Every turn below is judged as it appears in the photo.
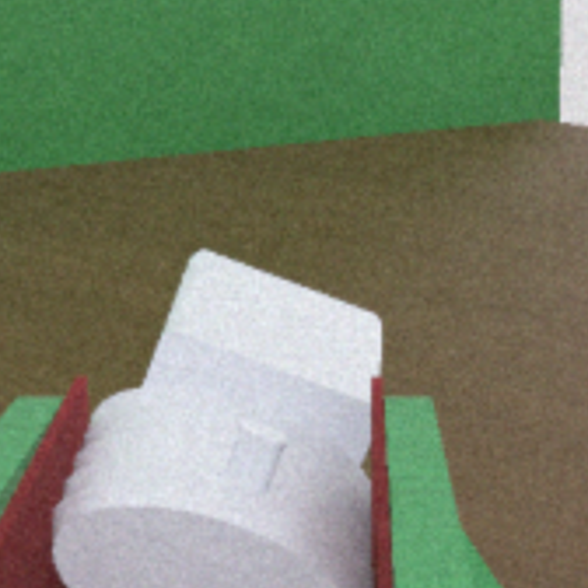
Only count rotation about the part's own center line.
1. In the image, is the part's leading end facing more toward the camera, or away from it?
away
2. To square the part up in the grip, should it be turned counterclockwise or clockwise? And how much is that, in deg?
counterclockwise, 21°
